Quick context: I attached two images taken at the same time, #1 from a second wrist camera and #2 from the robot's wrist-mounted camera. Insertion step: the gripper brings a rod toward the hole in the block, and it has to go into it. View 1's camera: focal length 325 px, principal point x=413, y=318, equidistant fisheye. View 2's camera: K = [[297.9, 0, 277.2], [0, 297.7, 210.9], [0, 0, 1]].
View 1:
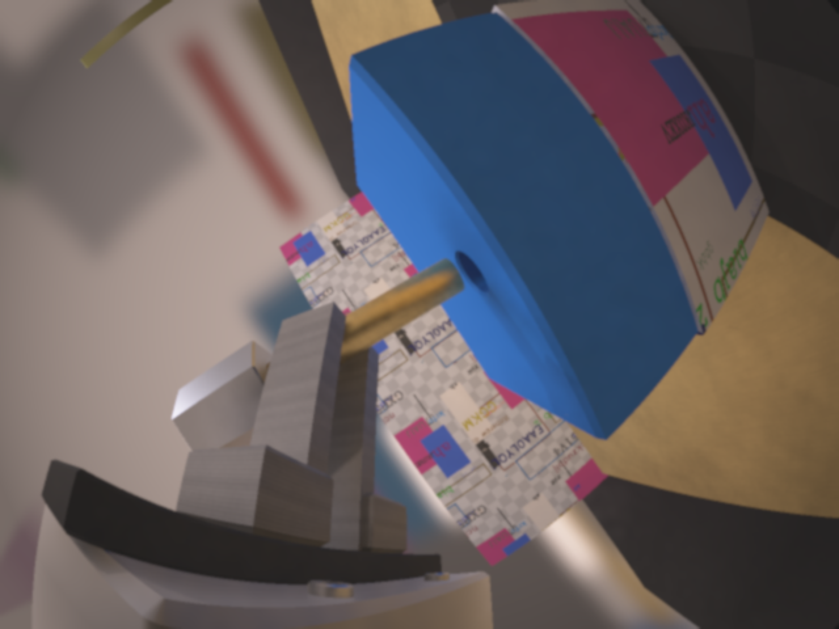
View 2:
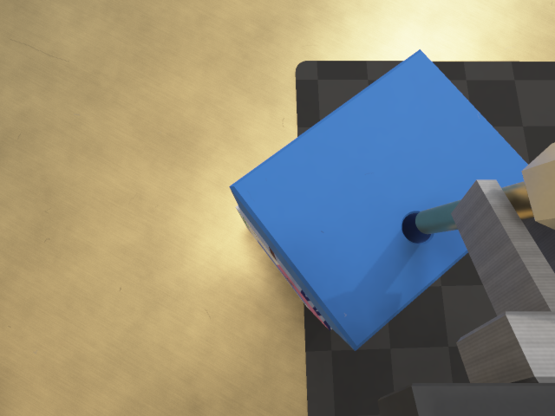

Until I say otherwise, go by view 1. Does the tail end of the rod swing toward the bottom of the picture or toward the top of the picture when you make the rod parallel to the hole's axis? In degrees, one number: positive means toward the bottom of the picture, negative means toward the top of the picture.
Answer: 4
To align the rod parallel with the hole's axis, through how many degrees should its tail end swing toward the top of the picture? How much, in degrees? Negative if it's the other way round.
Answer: -4
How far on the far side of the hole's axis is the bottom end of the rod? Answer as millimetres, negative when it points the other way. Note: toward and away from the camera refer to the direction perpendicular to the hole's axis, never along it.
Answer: 0
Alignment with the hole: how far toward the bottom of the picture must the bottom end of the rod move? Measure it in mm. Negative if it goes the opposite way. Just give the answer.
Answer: 2
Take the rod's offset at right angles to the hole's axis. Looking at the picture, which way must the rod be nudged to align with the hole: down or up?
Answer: Down
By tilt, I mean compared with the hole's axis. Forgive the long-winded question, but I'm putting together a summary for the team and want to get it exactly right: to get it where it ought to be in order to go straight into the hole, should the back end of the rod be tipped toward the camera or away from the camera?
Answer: Away
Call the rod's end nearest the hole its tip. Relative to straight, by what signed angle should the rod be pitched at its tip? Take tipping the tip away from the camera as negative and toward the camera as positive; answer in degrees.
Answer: +4°
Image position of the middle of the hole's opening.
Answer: x=471, y=273
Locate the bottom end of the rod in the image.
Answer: x=453, y=274
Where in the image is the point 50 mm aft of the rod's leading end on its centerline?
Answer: x=282, y=377
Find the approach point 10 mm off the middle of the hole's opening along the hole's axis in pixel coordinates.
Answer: x=440, y=295
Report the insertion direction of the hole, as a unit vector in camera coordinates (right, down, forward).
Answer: [0.82, -0.57, 0.09]
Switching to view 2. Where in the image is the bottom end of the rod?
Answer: x=426, y=222
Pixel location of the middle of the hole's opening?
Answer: x=417, y=227
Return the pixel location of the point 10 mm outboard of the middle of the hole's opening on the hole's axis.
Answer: x=430, y=224
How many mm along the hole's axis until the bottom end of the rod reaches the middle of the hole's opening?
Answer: 4 mm
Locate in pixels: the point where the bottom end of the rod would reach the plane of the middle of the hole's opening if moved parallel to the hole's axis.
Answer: x=421, y=223
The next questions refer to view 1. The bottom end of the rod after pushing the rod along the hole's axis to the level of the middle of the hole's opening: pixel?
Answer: x=465, y=266
